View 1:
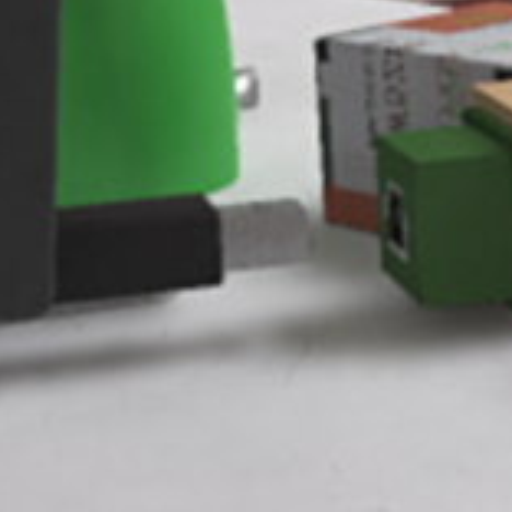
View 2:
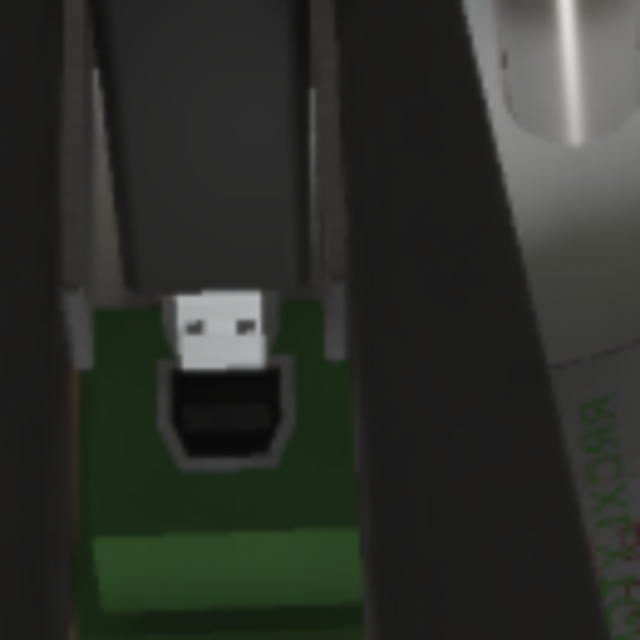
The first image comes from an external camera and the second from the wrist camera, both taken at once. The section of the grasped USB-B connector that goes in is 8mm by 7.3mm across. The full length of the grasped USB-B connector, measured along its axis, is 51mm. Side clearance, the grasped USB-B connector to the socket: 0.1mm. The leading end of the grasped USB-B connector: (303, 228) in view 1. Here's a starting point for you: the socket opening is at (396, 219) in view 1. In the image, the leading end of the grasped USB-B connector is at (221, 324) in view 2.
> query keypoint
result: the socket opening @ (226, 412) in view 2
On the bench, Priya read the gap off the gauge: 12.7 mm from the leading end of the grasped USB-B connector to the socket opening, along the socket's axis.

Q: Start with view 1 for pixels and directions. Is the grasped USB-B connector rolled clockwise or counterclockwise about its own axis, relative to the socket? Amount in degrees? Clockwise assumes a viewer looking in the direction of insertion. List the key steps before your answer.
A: Across its tip, its midline runs from (301, 201) to (304, 255)
Matched to the socket, that would run from (301, 201) to (304, 255)
So it's rolled about 0°
=> 0°
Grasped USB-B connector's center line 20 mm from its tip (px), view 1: (153, 245)
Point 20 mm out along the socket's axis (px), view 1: (248, 235)
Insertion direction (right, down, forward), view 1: [0.98, -0.10, 0.19]
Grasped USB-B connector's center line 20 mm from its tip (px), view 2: (211, 162)
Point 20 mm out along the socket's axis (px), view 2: (217, 267)
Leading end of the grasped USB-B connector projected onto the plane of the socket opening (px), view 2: (226, 413)
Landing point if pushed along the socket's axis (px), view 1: (396, 218)
